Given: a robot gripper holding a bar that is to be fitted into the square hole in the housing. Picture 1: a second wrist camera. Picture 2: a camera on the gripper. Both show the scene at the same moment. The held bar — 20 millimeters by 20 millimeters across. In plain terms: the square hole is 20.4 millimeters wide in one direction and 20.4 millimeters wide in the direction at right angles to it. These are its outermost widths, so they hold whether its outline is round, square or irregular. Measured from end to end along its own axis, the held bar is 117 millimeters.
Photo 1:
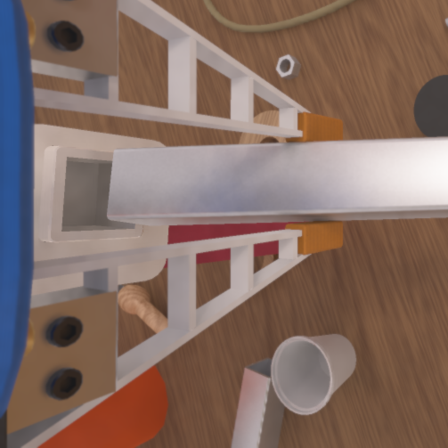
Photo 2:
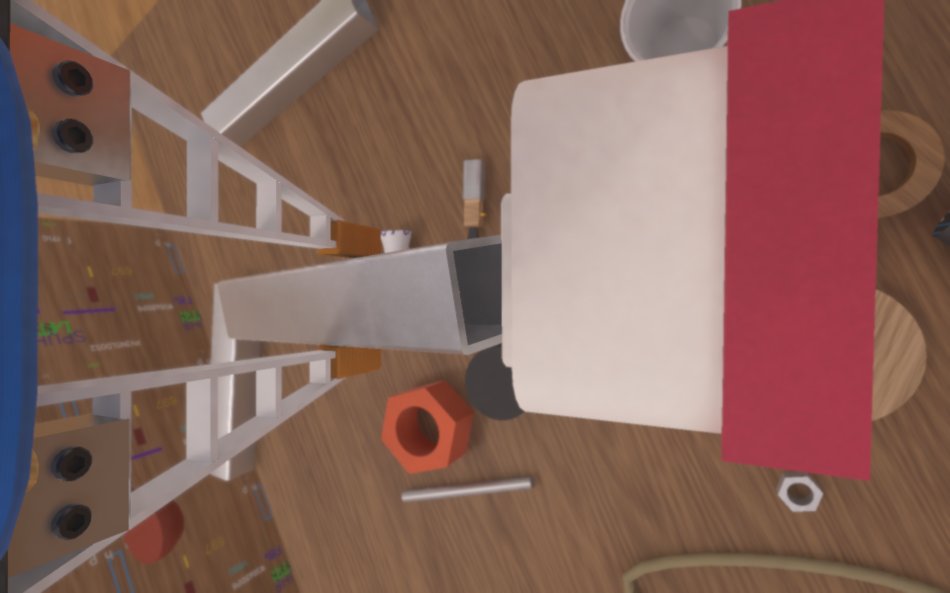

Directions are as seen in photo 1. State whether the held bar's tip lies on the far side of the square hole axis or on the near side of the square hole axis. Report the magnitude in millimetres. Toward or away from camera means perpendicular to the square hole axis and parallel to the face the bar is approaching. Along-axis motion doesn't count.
3.7 mm to the far side
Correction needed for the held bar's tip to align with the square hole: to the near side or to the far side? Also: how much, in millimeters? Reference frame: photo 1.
3.7 mm to the near side
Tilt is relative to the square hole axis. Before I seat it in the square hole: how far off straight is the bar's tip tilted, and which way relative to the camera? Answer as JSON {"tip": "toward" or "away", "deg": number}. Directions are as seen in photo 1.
{"tip": "toward", "deg": 21.0}
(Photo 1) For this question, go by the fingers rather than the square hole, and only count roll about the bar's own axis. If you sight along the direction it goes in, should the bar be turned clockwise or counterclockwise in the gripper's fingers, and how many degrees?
Counterclockwise, 10.4 degrees
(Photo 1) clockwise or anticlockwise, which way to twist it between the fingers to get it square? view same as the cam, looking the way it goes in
anticlockwise
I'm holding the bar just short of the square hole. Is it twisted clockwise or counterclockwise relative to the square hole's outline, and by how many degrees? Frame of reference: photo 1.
Clockwise, 7.3 degrees.
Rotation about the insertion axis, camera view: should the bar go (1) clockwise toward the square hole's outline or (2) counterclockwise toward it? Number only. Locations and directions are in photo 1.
2
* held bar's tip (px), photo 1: (134, 189)
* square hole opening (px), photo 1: (103, 195)
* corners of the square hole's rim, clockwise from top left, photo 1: (66, 156), (139, 163), (134, 228), (61, 231)
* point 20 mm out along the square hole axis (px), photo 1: (149, 196)
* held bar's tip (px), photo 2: (493, 290)
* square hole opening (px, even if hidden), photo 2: (529, 279)
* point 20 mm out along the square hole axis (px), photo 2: (428, 279)
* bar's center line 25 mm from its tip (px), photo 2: (411, 295)
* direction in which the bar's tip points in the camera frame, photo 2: [0.69, -0.04, -0.72]
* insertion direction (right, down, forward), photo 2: [0.91, 0.01, -0.42]
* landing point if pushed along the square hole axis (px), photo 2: (536, 290)
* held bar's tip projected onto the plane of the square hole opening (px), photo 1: (116, 188)
